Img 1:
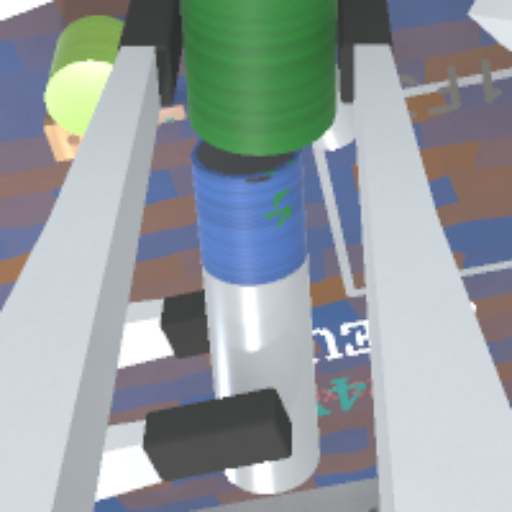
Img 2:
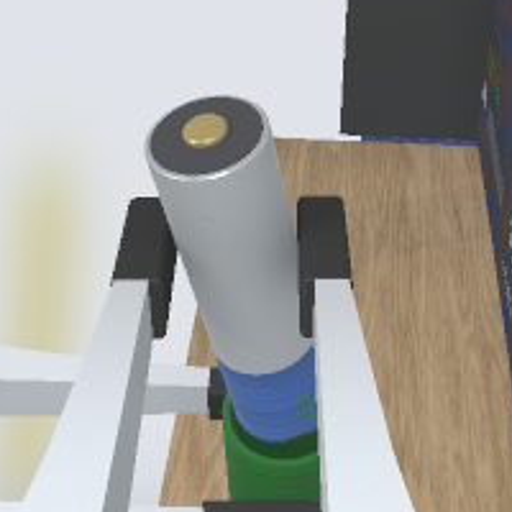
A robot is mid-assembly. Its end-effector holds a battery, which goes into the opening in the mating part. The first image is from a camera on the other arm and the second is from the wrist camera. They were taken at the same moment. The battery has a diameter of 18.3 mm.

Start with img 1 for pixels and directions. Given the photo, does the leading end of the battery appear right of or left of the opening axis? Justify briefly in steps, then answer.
Tip at [246, 148], opening at [262, 109]
Gap along the axis ≈ 8.0 mm
Pushed straight in, it lands at [244, 109]
Its miss has a component of 18.1 px left
Scale that way ≈ 6.21 px/mm
Offset = 18.1 / 6.21 = 2.9 mm
So: Left
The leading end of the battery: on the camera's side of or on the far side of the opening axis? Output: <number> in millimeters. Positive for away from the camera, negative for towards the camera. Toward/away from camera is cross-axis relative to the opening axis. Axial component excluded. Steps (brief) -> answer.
Img 1: tip at [246, 148], opening at [262, 109]
Img 2: tip at [284, 400], opening at [284, 410]
Let g be the gap along the axis, d the offset away from img 1's camera, and s the offset to the right in img 1
s ≈ -2.9 mm
In img 1 it looks 6.3 mm out along the axis: 0.81 g - 0.59 d - 0.01 s = 6.3
In img 2 it looks 0.0 mm across the axis (right is positive): 1.0 d + 0.05 s = 0.0
Solving: g = 7.8 mm, d = 0.1 mm
So: 0.1
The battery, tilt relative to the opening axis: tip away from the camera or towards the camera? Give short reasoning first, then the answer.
Tip at [246, 148]
50 mm back along its center line: [265, 392]
If it were straight, that would be at [254, 358]
The difference has a component of 37.1 px towards the camera
At about 4.37 px/mm, that's 37.1 / 4.37 = 8.5 mm
Its back end leans asin(8.5 / 50) = 10° that way, so its tip points away from the camera
So: Away
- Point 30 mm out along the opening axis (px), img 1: [266, 247]
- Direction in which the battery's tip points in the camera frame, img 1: [-0.06, -0.93, -0.35]
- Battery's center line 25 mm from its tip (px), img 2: [258, 314]
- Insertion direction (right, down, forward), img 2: [0.02, 0.67, 0.74]
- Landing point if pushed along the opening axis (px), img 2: [284, 424]
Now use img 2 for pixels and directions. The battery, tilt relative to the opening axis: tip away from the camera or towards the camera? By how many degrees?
3 deg towards
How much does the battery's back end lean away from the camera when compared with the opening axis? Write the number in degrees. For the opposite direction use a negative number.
3
